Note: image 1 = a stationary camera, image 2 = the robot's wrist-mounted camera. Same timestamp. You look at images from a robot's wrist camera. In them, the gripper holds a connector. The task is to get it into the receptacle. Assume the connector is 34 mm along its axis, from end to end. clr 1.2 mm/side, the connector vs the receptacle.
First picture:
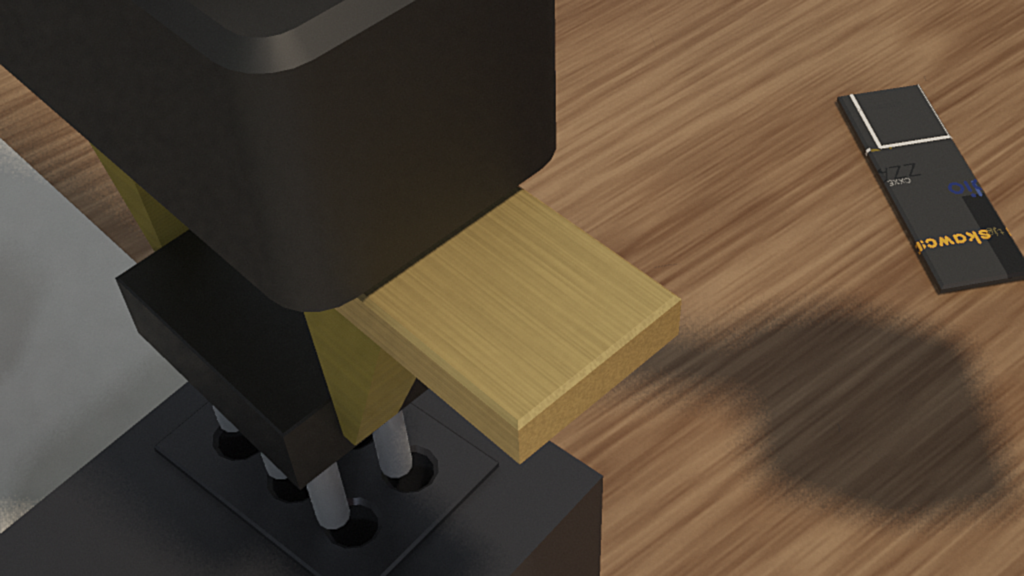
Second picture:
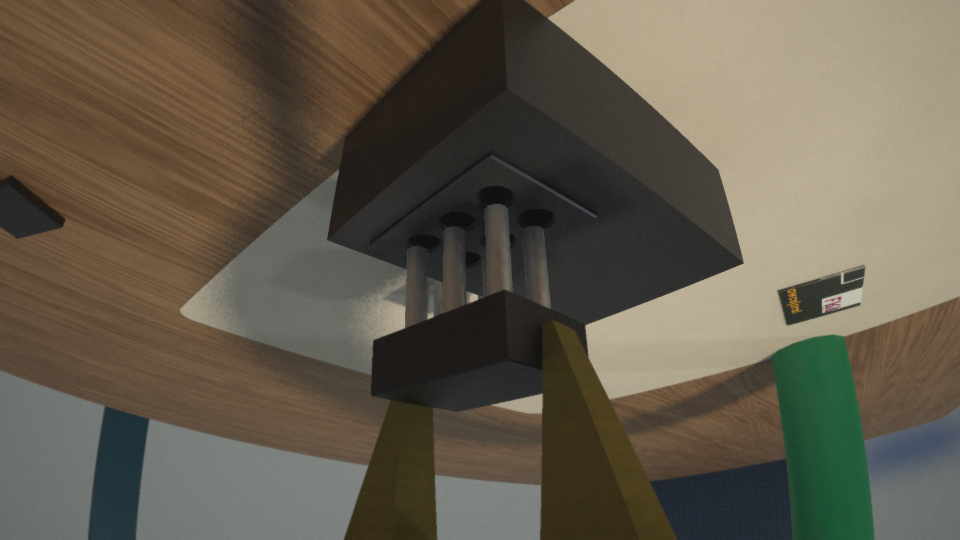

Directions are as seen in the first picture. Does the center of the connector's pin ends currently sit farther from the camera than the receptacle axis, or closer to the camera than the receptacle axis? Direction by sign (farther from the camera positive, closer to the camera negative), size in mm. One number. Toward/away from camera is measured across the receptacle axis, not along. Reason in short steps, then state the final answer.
The first picture: leading end at (314, 441), receptacle at (324, 452)
The second picture: leading end at (473, 241), receptacle at (478, 232)
Let g be the gap along the axis, d the offset away from the first picture's camera, and s the offset to the right in the first picture
s ≈ -1.1 mm
In the first picture it looks 2.1 mm out along the axis: 0.59 g + 0.81 d = 2.1
In the second picture it looks 2.0 mm out along the axis: 0.85 g + 0.14 d - 0.5 s = 2.0
Solving: g = 1.5 mm, d = 1.5 mm
=> 1.5
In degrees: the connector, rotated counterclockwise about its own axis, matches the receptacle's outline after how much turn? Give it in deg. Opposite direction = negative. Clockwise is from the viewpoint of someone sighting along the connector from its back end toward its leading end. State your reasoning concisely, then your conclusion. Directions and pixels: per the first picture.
Across its leading end, its midline runs from (273, 472) to (353, 411)
Matched to the receptacle, that would run from (277, 475) to (349, 408)
So it's rolled about 6° clockwise
=> 6
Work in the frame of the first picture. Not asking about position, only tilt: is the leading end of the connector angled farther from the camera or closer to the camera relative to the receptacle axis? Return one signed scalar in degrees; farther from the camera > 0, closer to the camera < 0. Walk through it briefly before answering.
Leading end at (314, 441)
30 mm back along its center line: (277, 315)
If it were straight, that would be at (282, 310)
The difference has a component of 3.6 px closer to the camera
At about 5.55 px/mm, that's 3.6 / 5.55 = 0.6 mm
Its back end leans asin(0.6 / 30) = 1° that way, so its leading end points farther from the camera
=> 1
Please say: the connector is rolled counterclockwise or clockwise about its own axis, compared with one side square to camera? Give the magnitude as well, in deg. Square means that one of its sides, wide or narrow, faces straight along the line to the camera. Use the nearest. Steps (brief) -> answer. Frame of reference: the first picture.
Across its leading end, its midline runs from (273, 472) to (353, 411)
Square to the camera, that would run from (264, 456) to (363, 426)
So it's rolled about 25° counterclockwise
=> 25 deg counterclockwise
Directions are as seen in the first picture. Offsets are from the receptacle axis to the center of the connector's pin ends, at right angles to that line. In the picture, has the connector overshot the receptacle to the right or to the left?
It has overshot to the left.
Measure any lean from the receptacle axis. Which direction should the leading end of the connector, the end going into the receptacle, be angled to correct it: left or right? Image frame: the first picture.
left
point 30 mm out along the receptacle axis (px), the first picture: (294, 323)
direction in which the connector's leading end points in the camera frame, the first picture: [0.05, 0.64, 0.76]
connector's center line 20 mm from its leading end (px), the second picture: (475, 326)
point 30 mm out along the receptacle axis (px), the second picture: (478, 363)
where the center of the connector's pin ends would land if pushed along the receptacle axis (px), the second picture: (473, 235)
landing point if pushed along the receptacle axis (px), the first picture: (315, 447)
